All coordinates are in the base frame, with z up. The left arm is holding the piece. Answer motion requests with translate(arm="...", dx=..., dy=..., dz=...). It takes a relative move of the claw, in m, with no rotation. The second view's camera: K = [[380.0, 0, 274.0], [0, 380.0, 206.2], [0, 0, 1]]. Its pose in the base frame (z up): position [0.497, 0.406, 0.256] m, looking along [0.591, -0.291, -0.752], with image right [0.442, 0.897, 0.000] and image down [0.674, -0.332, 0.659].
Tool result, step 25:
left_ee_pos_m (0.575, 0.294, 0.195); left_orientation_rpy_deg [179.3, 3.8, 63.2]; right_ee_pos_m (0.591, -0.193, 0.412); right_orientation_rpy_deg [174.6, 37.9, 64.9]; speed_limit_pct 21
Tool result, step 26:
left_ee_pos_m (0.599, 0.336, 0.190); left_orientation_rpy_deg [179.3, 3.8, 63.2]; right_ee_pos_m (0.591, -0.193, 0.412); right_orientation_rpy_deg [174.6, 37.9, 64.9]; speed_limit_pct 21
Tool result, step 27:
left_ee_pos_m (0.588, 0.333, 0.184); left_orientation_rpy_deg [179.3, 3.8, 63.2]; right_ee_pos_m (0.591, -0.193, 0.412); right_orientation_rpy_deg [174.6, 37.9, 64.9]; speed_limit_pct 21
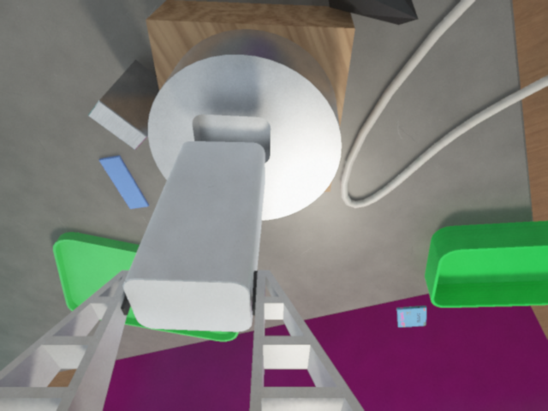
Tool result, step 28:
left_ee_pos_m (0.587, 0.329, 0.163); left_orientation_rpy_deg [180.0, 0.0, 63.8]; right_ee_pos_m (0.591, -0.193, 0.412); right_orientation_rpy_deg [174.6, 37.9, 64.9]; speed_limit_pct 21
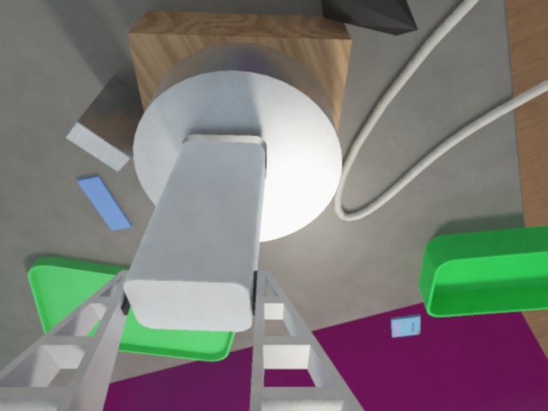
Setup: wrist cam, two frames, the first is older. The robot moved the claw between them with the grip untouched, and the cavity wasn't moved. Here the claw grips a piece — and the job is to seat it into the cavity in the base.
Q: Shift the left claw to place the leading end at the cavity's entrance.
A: translate(arm="left", dx=0.001, dy=-0.001, dz=-0.007)
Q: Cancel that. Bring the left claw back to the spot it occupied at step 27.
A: translate(arm="left", dx=0.001, dy=0.004, dz=0.021)
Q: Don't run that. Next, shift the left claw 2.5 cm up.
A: translate(arm="left", dx=0.000, dy=0.000, dz=0.025)
